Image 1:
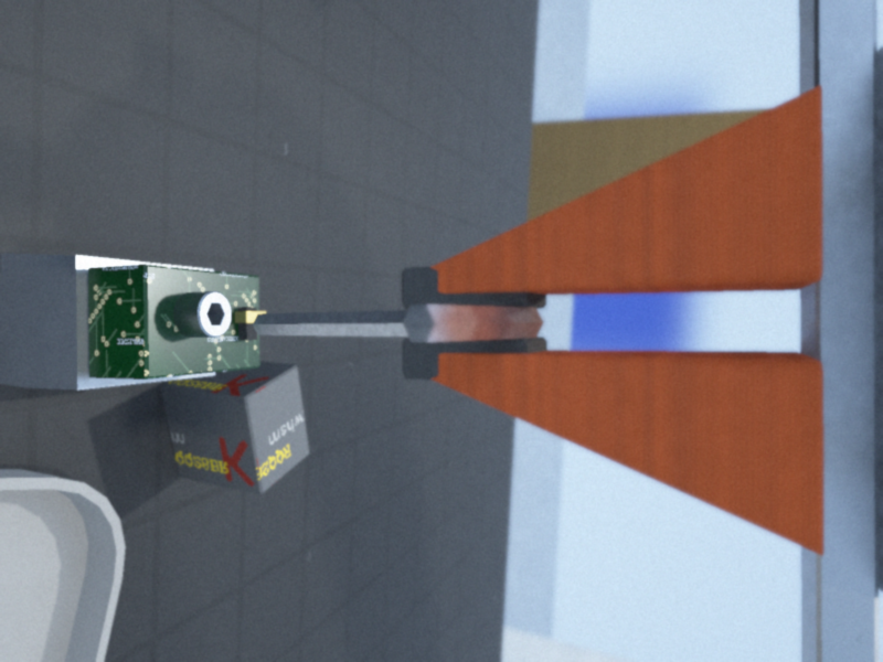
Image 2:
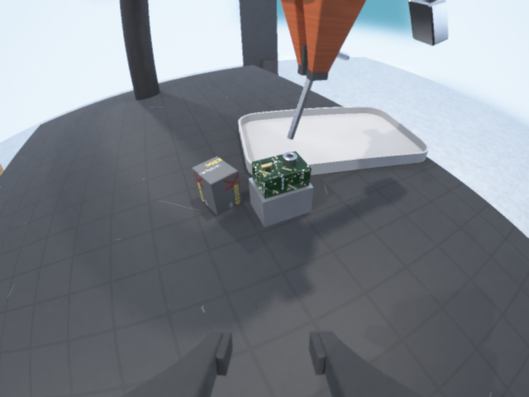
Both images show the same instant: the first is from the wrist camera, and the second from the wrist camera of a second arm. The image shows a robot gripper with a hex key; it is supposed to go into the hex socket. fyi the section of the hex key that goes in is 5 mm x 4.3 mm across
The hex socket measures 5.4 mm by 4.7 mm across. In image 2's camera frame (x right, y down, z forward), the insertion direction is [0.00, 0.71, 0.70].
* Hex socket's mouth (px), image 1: (216, 314)
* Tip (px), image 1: (262, 324)
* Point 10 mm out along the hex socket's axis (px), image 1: (253, 313)
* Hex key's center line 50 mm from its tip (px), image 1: (452, 323)
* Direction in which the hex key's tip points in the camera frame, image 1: [-0.77, 0.00, 0.64]
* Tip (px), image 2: (290, 138)
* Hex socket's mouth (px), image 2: (290, 155)
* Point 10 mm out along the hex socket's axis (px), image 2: (290, 143)
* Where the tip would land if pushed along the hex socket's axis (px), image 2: (289, 153)
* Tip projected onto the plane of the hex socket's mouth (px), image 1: (214, 325)
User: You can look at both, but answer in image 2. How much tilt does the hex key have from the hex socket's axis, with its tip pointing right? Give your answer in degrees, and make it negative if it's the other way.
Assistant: -14
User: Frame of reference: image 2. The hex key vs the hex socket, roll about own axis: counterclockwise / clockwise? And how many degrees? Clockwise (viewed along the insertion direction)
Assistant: 0 degrees
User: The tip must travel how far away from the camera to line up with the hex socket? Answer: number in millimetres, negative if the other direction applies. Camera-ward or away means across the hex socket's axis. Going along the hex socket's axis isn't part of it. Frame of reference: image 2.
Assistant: -2.2
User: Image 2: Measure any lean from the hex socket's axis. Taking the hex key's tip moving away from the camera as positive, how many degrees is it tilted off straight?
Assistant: -9°
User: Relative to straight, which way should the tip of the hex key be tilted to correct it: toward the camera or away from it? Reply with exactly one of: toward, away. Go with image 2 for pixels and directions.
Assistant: away
